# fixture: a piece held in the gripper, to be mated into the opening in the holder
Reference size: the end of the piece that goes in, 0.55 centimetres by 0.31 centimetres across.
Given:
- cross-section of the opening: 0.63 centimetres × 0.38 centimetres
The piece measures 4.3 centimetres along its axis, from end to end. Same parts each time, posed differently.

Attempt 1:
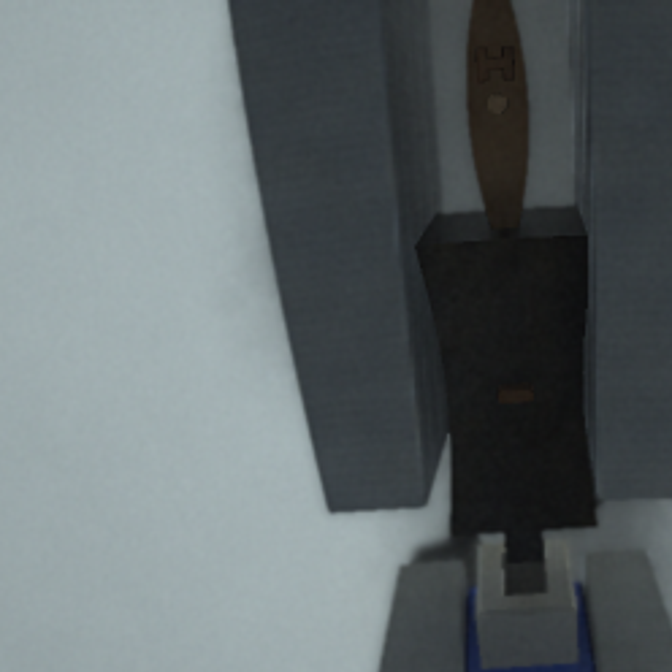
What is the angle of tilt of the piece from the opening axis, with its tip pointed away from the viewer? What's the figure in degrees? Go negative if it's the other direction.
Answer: 0

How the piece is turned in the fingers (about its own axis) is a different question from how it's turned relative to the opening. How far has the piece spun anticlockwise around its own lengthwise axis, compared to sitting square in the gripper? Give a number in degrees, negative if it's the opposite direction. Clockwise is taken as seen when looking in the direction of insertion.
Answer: 3

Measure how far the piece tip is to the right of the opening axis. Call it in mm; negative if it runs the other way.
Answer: 0.2

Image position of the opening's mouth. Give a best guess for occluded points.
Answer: [523, 572]

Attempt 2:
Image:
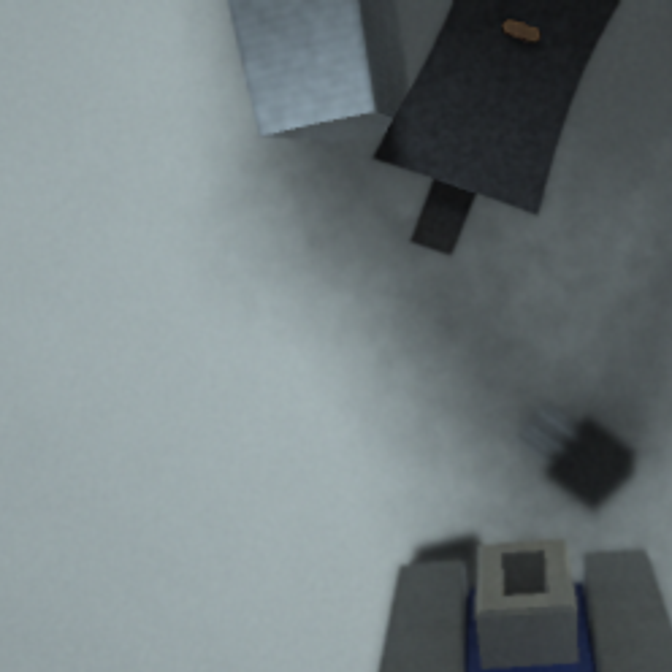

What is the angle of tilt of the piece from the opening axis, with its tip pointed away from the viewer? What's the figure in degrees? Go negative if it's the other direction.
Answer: -3

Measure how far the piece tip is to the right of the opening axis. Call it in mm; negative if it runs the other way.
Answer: -4.8

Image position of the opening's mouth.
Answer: [523, 572]
